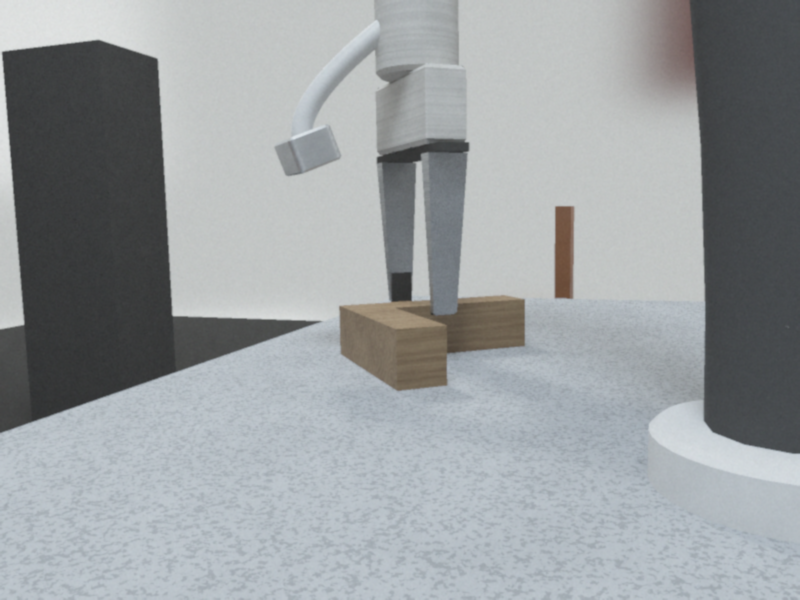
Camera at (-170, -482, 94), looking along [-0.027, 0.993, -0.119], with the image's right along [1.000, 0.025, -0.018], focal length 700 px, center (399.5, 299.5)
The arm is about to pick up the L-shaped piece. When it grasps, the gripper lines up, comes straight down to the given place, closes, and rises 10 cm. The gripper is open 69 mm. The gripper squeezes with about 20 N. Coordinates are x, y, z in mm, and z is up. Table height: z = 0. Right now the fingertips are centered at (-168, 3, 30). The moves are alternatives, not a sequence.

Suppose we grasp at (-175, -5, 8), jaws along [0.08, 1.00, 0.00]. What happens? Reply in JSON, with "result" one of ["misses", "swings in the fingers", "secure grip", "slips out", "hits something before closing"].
{"result": "hits something before closing"}

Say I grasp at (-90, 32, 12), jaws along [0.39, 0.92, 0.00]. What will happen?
A finger catches its edge, and pushes it aside.

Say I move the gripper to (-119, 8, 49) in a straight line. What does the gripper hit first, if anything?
Nothing

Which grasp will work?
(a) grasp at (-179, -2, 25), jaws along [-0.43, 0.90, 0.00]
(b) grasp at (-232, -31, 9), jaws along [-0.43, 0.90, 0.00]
(a)

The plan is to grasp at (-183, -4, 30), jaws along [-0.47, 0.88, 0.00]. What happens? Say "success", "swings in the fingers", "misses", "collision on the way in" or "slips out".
success

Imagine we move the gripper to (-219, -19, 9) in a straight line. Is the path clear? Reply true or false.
false

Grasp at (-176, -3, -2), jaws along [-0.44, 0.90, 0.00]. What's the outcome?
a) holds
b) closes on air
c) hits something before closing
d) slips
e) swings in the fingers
c

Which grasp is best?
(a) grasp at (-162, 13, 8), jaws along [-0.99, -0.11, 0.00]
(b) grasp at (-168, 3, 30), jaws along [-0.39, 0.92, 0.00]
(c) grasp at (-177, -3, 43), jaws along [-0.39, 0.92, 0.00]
(b)

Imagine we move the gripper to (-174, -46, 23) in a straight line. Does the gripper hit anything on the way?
Yes.
